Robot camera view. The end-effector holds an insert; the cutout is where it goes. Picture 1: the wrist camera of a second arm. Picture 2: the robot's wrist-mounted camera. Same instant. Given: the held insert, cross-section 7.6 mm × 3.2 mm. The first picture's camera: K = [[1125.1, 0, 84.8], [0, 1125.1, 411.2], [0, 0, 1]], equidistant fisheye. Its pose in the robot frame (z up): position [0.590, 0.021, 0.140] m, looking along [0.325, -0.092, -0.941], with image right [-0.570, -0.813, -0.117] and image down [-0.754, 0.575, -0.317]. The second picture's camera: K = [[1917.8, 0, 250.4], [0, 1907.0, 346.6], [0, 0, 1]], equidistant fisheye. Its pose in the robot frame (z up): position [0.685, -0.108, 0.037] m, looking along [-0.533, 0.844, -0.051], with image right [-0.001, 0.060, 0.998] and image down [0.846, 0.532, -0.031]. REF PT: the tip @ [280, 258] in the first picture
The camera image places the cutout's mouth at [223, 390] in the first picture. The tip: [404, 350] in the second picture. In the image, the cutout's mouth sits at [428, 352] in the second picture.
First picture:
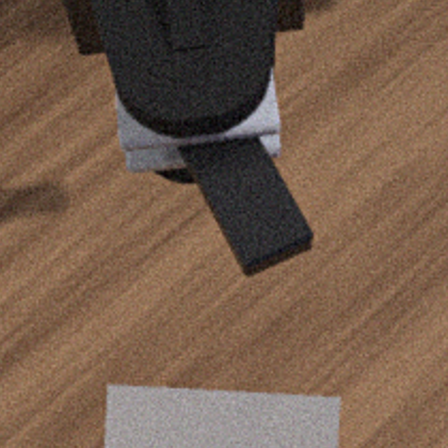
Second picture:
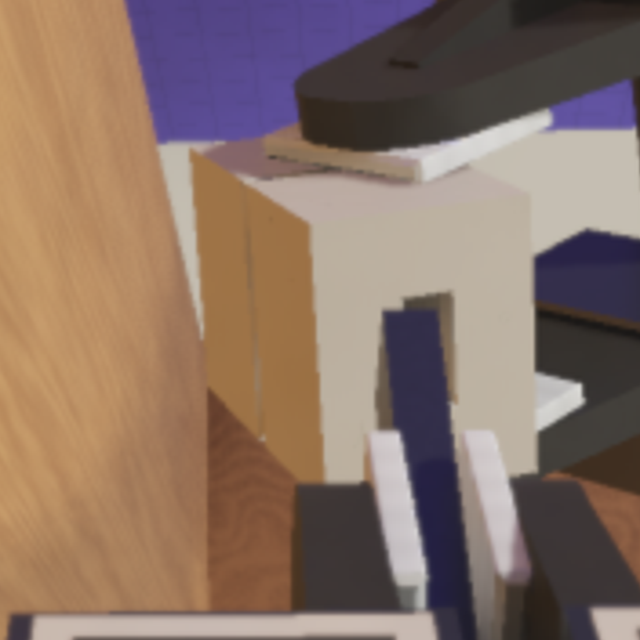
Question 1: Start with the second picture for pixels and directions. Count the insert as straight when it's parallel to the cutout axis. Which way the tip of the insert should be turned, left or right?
It should be turned to the left.
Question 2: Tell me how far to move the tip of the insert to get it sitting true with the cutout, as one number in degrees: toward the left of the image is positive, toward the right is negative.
14°
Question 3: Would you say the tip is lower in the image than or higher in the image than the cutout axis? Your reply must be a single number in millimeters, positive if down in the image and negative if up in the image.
-4
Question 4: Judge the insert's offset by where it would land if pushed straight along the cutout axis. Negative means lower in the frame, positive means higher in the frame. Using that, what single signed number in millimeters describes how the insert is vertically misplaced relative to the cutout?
+4 mm
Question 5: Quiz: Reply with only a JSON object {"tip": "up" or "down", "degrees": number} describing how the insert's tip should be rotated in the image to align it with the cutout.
{"tip": "down", "degrees": 29}
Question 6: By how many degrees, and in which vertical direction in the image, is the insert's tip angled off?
29° up
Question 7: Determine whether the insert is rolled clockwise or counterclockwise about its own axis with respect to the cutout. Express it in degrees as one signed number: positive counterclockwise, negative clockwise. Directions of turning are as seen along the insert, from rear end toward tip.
0
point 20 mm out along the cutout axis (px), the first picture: [233, 175]
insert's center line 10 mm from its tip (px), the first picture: [236, 177]
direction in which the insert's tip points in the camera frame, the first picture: [0.38, 0.87, -0.30]
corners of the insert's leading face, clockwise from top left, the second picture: [388, 309], [429, 309], [420, 389], [381, 390]
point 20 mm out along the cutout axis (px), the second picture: [560, 446]
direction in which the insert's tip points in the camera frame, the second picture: [-0.02, -0.71, 0.70]
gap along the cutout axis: 13 mm
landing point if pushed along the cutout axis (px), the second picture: [329, 295]
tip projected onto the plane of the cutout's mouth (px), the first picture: [274, 393]
